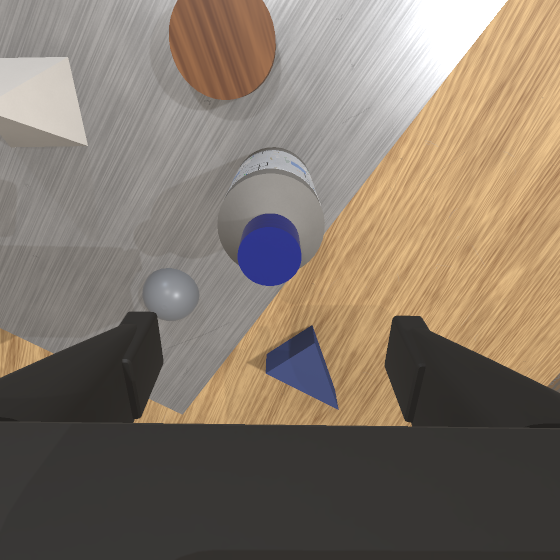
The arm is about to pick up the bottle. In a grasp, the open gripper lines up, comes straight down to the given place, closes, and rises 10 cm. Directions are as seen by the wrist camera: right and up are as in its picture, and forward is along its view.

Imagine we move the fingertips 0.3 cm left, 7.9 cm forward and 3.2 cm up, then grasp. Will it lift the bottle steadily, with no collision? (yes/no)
yes

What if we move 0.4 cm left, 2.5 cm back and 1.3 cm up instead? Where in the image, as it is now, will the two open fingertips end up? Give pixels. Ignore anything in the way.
[105, 292] and [402, 296]

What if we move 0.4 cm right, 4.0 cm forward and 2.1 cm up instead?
[206, 265] and [369, 268]
